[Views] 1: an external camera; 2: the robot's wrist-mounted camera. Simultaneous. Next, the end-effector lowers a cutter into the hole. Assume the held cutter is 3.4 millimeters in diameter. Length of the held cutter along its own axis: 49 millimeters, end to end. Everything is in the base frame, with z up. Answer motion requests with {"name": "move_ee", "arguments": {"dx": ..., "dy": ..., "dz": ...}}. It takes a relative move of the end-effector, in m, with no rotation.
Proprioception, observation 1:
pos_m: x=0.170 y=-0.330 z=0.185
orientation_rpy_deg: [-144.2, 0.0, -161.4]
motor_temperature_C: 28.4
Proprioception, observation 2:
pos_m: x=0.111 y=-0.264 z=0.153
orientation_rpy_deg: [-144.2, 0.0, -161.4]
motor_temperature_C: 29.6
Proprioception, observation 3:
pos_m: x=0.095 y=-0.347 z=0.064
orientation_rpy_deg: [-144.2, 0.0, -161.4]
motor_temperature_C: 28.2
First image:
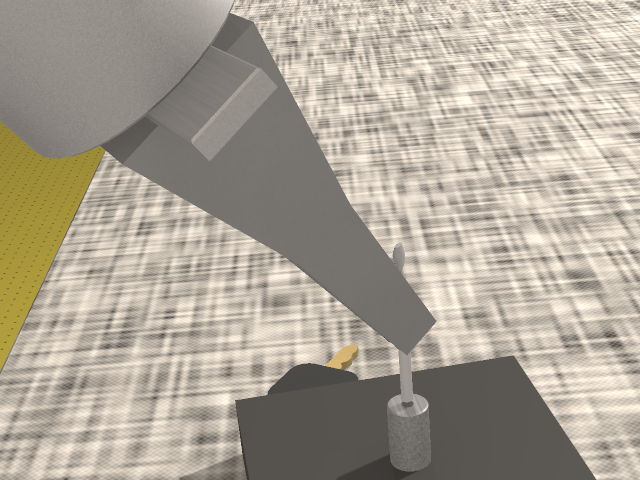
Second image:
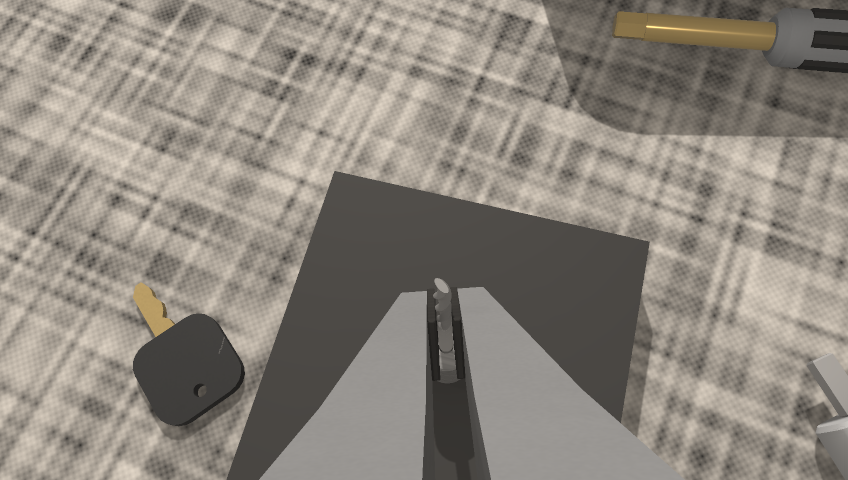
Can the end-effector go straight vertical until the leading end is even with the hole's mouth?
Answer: {"name": "move_ee", "arguments": {"dx": 0.000, "dy": 0.000, "dz": -0.001}}
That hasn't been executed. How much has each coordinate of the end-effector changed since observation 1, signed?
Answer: x=-0.075 y=-0.017 z=-0.121
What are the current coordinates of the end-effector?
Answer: x=0.095 y=-0.347 z=0.064
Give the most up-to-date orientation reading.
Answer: [-144.2, 0.0, -161.4]
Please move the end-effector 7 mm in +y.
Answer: {"name": "move_ee", "arguments": {"dx": 0.000, "dy": 0.007, "dz": 0.000}}
